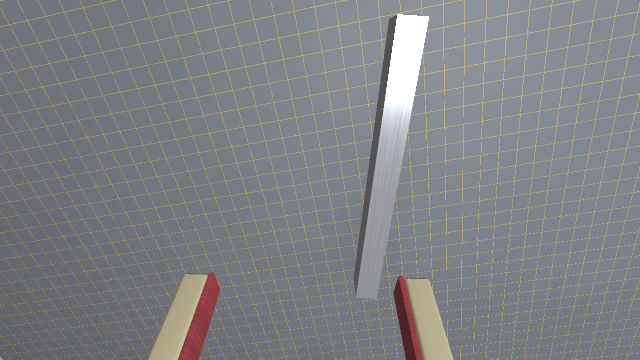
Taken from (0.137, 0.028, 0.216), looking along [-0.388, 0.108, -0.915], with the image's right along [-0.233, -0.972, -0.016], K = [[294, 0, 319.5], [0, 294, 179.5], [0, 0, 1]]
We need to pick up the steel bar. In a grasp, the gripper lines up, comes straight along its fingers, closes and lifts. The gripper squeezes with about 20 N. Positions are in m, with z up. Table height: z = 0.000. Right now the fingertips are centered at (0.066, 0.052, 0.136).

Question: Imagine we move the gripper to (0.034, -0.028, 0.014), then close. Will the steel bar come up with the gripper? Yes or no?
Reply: No

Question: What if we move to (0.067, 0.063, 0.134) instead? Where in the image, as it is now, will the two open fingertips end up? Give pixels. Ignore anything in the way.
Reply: (190, 279) and (362, 283)
